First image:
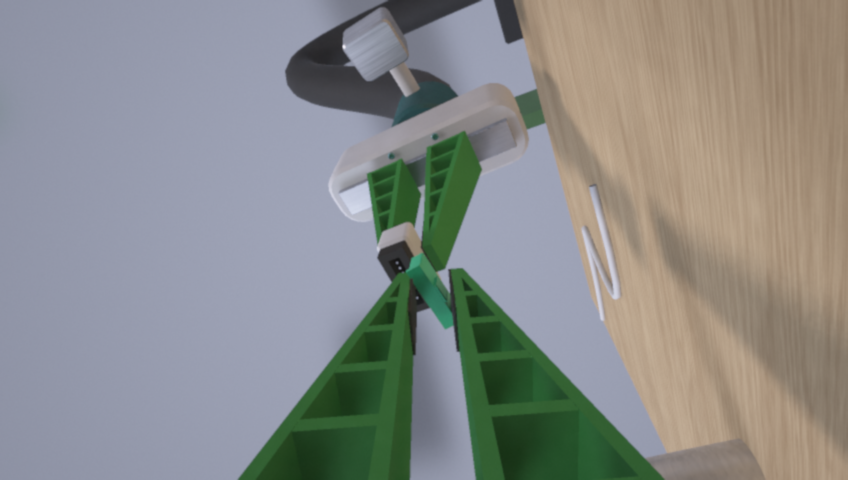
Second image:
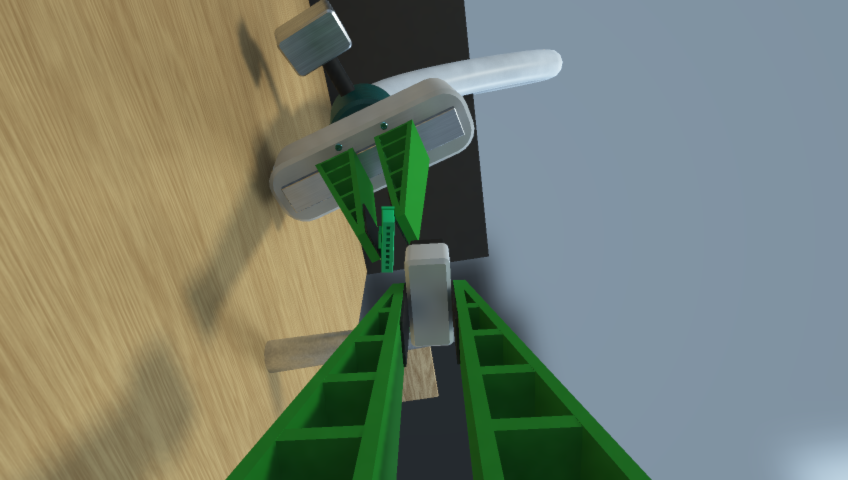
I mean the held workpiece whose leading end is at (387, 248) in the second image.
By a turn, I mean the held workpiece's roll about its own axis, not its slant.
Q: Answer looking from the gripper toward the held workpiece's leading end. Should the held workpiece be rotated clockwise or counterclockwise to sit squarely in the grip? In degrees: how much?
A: 27 deg clockwise

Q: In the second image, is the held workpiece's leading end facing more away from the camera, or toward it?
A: Toward

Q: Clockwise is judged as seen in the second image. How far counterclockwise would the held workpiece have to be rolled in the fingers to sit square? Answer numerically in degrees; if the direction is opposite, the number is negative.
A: 27
